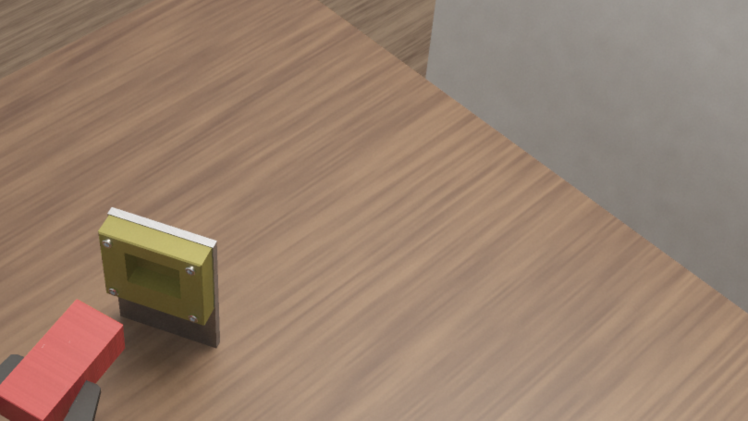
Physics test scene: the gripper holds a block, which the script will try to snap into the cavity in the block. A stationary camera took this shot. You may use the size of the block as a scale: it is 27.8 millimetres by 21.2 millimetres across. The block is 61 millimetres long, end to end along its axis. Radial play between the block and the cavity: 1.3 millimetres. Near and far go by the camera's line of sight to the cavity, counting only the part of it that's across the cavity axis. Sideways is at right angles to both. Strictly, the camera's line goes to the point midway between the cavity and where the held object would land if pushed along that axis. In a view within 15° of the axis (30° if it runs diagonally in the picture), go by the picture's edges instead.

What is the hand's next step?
Swing the block's rear end 8° to the right and 6° toward the viewer, pivoting on its tip. Turn it 3° anticlockwise, as seen from its rear end. Shift the block 9.4 mm to the right and 6.0 mm toward the viewer. Then push it straight in.
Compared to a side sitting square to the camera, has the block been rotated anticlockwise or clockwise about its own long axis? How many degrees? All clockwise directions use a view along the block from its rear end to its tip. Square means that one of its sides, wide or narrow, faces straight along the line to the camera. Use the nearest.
anticlockwise, 23°
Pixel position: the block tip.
(101, 323)
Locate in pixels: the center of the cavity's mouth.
(152, 276)
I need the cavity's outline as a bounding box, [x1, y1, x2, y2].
[124, 252, 181, 299]
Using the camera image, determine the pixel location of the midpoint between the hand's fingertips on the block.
(57, 371)
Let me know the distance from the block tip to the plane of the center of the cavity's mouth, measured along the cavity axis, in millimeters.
34.8 mm
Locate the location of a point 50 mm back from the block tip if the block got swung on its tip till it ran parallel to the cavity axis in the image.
(50, 403)
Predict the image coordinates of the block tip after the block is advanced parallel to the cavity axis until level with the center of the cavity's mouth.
(133, 272)
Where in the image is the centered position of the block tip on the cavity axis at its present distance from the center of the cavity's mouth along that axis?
(121, 327)
